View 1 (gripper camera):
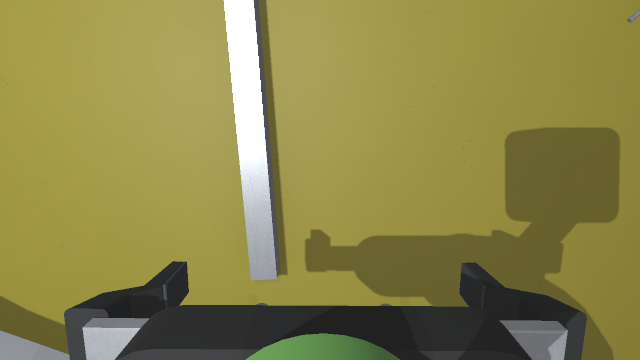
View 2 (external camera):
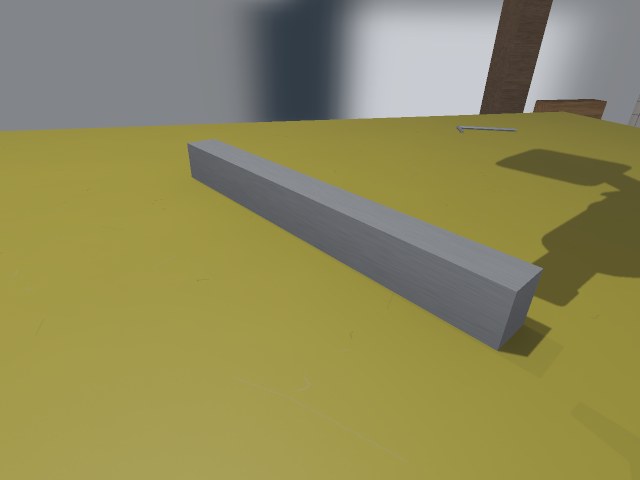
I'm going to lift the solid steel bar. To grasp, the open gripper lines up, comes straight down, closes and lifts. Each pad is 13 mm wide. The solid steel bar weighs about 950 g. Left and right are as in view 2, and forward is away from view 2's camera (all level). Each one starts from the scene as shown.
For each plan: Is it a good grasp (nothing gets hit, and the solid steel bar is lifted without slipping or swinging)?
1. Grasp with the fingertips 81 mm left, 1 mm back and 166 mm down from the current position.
Yes
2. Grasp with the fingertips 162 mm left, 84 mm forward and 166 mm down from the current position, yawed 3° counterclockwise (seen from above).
No
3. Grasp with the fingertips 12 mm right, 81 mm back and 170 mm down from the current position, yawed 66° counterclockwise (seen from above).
No
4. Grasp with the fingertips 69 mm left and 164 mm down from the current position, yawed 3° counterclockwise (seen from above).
Yes
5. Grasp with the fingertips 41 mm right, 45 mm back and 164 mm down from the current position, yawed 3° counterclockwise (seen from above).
No
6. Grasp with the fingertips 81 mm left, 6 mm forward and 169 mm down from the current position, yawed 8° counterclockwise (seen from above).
Yes
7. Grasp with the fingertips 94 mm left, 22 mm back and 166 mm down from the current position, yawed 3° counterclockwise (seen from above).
Yes
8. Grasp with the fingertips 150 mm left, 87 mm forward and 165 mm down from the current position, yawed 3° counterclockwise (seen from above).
No
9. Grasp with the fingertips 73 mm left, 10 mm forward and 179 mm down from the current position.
No
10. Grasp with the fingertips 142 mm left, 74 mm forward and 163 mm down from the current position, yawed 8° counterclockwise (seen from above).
No
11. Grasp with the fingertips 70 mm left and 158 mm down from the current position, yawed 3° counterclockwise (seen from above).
Yes
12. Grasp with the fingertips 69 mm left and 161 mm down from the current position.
Yes
